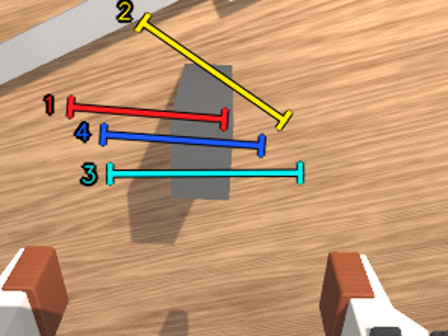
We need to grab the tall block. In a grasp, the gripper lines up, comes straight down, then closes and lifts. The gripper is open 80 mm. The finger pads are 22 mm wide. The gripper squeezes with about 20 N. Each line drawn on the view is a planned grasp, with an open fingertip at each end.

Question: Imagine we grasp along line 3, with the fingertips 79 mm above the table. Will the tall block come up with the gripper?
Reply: No
